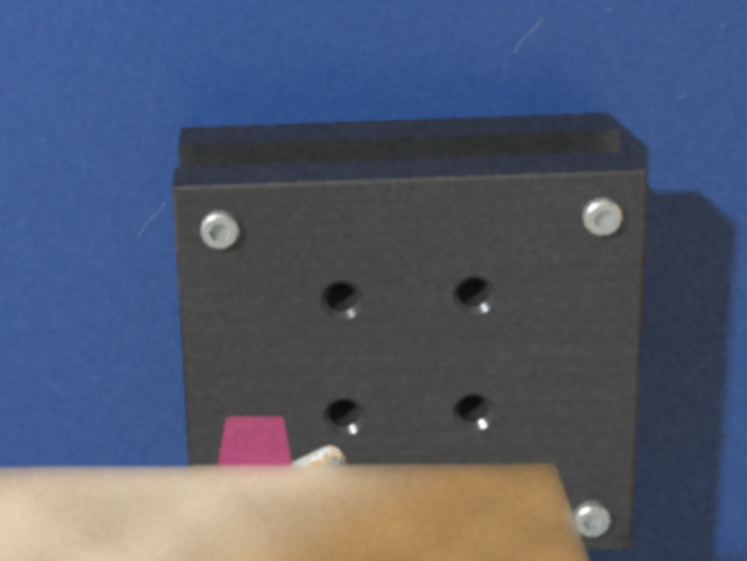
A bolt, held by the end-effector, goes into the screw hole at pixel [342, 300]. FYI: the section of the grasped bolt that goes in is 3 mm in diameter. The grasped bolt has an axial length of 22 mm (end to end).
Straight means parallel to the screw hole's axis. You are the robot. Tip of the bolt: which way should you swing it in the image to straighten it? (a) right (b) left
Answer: b
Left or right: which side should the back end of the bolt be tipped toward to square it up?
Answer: Right
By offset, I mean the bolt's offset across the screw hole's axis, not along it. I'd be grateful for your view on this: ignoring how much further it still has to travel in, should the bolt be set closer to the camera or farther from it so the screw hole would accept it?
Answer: farther
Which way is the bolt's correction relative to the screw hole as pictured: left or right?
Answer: Right
